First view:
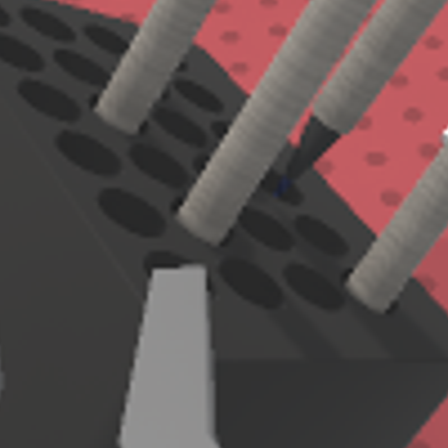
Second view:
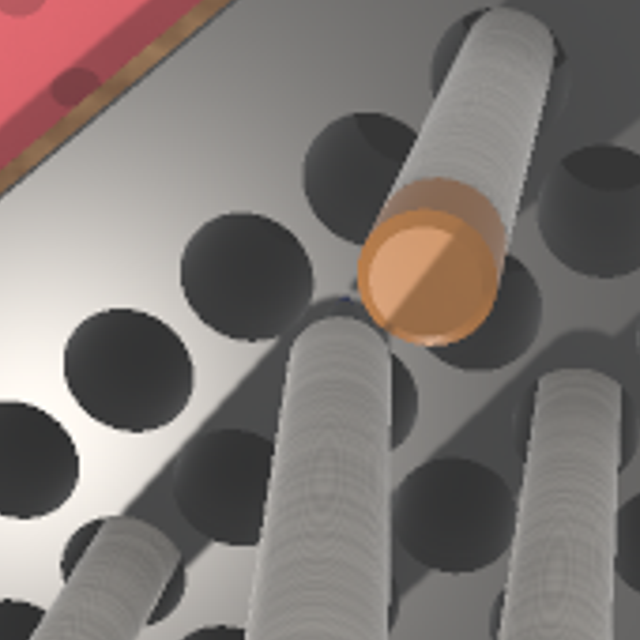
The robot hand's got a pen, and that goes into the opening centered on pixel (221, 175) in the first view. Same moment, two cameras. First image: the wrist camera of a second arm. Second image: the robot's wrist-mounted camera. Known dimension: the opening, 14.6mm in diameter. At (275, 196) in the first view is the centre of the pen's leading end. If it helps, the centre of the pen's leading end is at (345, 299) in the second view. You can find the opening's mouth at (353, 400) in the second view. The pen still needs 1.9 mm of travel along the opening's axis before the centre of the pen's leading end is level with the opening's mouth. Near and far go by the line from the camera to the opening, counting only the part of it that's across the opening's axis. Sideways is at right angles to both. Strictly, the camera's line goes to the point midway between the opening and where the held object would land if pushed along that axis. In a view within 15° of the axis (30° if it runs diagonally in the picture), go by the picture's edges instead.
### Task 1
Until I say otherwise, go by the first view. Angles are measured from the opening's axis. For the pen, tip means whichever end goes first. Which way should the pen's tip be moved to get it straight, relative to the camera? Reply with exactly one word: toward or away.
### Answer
toward
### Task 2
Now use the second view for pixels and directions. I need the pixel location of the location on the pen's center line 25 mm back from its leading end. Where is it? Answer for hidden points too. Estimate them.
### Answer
(339, 374)
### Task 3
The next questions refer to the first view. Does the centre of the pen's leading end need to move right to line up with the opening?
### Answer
No
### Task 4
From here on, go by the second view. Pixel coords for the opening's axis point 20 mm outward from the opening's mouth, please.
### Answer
(326, 467)
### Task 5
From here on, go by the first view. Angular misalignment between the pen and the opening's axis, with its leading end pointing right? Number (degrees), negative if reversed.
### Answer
-1.8
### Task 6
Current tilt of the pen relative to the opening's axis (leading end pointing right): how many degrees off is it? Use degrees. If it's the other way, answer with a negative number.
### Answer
-1.8
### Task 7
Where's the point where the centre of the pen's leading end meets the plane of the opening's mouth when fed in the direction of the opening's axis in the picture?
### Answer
(271, 202)
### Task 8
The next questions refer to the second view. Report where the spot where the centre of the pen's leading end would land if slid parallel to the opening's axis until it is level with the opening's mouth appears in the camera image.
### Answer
(348, 294)
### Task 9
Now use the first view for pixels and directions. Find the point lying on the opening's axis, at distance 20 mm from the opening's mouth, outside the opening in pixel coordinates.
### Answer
(269, 99)
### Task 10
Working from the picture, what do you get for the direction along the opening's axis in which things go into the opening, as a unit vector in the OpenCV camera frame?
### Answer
[-0.51, 0.77, 0.37]
